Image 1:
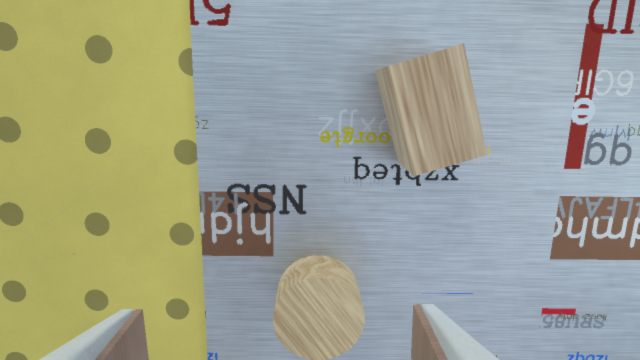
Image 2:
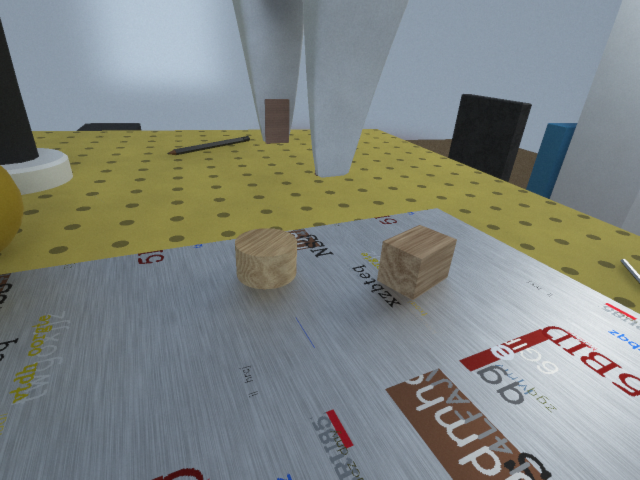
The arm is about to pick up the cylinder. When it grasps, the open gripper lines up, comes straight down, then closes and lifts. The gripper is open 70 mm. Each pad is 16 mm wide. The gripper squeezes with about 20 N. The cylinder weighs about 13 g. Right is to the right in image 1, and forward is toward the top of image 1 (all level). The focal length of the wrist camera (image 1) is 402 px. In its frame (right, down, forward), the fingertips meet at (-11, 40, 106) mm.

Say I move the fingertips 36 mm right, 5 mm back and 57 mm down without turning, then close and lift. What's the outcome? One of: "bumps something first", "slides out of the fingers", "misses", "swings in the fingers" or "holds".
bumps something first
